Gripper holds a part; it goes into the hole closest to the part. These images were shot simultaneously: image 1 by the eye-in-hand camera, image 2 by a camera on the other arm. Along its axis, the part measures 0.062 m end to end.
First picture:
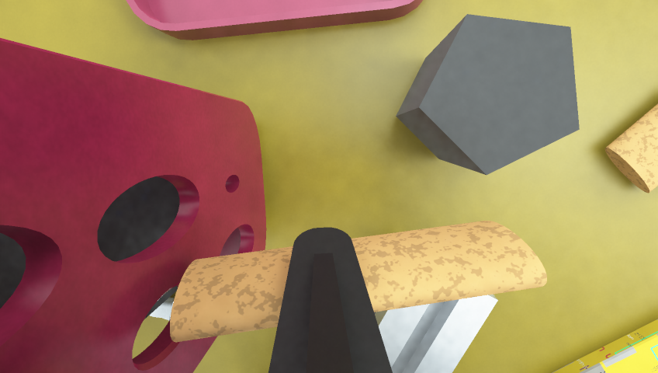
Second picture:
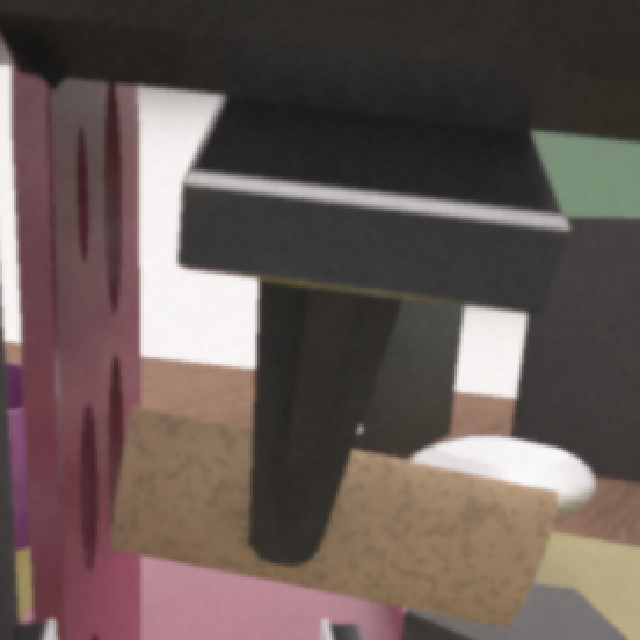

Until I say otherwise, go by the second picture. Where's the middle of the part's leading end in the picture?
[121, 480]
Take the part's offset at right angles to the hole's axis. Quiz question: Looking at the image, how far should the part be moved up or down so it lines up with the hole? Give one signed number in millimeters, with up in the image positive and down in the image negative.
-1.7 mm
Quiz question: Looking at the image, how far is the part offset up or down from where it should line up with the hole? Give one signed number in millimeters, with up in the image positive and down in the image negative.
+1.7 mm
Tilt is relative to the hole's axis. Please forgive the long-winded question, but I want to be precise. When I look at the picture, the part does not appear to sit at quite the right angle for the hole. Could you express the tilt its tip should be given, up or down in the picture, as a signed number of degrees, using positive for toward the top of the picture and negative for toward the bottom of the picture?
-8°
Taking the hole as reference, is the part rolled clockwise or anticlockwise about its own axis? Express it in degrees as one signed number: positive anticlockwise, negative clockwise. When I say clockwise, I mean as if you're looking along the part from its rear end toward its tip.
8
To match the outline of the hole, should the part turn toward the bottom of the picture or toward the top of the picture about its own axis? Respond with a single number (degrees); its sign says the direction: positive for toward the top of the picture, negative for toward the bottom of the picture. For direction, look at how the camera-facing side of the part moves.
8
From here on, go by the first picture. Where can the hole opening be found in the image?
[172, 318]
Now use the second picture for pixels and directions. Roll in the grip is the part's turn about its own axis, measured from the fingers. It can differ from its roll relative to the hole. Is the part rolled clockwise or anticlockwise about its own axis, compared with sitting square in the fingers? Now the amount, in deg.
Clockwise, 13 degrees
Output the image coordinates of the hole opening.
[89, 490]
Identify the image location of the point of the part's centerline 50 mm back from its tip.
[448, 545]
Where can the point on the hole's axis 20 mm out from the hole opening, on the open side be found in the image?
[226, 497]
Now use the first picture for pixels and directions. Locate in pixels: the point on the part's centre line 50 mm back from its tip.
[448, 258]
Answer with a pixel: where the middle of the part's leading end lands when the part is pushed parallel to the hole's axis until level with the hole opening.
[169, 295]
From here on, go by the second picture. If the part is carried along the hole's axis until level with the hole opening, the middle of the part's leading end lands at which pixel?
[96, 479]
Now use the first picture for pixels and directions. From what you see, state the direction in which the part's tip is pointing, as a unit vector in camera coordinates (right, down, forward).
[-0.99, 0.12, -0.08]
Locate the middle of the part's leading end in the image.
[189, 295]
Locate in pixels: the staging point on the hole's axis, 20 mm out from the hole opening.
[277, 316]
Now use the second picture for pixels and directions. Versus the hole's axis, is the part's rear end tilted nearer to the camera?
No
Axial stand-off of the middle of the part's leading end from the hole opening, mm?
3.9 mm
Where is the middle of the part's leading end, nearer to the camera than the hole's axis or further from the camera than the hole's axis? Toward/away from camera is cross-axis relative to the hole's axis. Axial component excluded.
Further
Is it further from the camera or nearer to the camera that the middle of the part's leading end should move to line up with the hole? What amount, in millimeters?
Nearer, 4.3 mm
